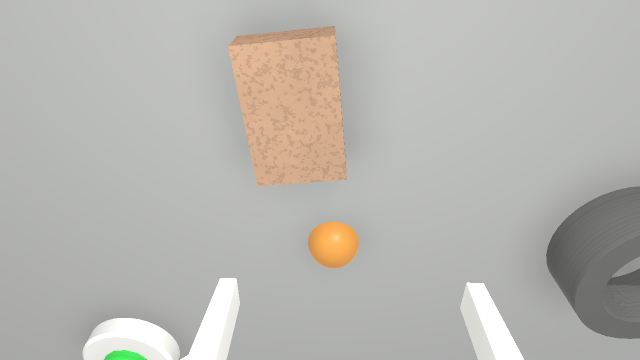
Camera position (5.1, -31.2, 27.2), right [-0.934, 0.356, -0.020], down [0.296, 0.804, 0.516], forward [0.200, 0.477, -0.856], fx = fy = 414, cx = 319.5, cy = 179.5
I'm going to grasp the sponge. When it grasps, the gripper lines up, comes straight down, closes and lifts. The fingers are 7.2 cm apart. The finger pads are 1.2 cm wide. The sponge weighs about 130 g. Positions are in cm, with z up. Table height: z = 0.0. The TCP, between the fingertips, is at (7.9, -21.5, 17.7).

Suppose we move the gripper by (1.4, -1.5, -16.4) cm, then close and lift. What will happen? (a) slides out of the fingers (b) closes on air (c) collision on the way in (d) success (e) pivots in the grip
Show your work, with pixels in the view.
Open fingertips: (256, 93) and (367, 94)
Their height above the table: 1.3 cm
Way in: a finger hits the sponge at (246, 109).
Answer: c
